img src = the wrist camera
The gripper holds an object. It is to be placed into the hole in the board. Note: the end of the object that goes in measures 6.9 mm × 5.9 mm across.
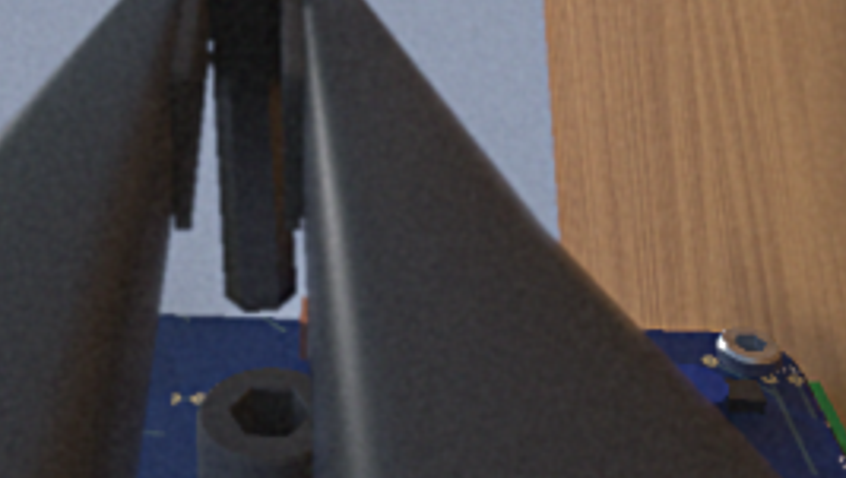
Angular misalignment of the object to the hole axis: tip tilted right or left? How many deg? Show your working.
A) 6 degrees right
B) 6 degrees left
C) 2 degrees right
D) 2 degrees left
Tip at (261, 299)
20 mm back along its center line: (250, 87)
If it were straight, that would be at (258, 97)
The difference has a component of 8.3 px left
At about 11.15 px/mm, that's 8.3 / 11.15 = 0.7 mm
Its tail end leans asin(0.7 / 20) = 2° that way, so its tip points right
Answer: C
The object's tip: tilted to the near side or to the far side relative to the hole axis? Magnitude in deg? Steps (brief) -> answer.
If it were straight, the object would be seen about 57° from end-on
It's seen about 65° from end-on
Its tail end leans 65 - 57 = 8° to the far side, so its tip points to the near side
Answer: 8 degrees to the near side
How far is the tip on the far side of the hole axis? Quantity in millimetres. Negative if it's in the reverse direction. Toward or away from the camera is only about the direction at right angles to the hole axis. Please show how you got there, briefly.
Tip at (261, 299), hole at (270, 410)
Gap along the axis ≈ 11.6 mm
Pushed straight in, it lands at (262, 409)
Its miss has a component of 1.2 px to the far side
Scale that way ≈ 6.99 px/mm
Offset = 1.2 / 6.99 = 0.2 mm
Answer: 0.2
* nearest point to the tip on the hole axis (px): (268, 300)
